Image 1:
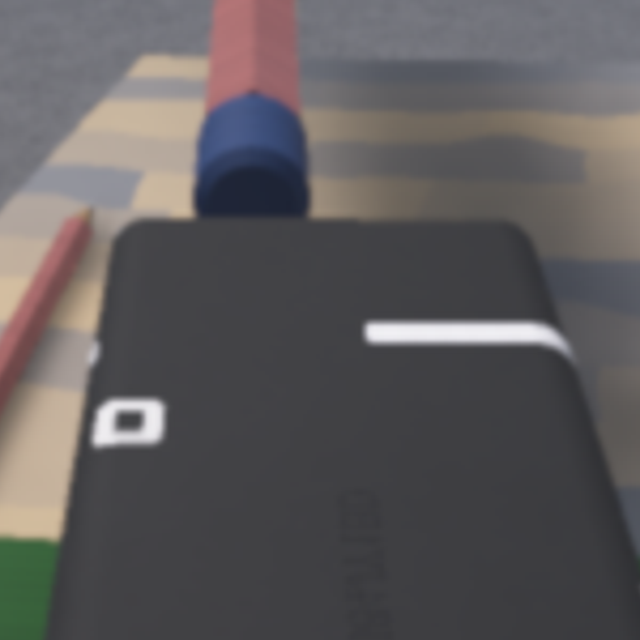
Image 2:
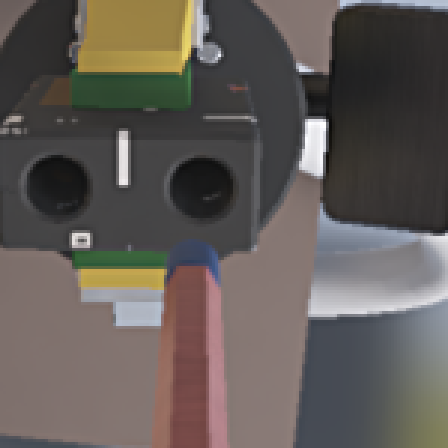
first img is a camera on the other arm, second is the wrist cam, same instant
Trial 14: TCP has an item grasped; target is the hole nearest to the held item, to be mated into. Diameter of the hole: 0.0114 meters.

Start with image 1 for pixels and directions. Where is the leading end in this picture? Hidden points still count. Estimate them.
(251, 207)

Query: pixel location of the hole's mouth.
(337, 380)

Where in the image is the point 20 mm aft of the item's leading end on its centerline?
(253, 103)

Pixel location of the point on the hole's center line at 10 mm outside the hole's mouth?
(330, 296)

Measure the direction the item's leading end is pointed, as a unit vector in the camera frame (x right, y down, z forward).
[0.05, 0.34, -0.94]

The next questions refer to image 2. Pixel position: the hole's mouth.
(201, 189)

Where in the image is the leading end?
(192, 262)

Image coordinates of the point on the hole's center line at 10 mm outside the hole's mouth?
(201, 205)

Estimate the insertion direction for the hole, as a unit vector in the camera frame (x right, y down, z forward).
[0.01, -0.34, 0.94]

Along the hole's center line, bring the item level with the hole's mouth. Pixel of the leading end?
(193, 215)

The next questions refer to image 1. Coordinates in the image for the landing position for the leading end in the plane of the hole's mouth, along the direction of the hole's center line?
(250, 401)

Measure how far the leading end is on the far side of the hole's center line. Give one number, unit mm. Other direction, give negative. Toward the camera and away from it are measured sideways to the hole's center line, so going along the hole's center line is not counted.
1

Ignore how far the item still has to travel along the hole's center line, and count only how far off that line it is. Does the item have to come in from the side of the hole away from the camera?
Yes
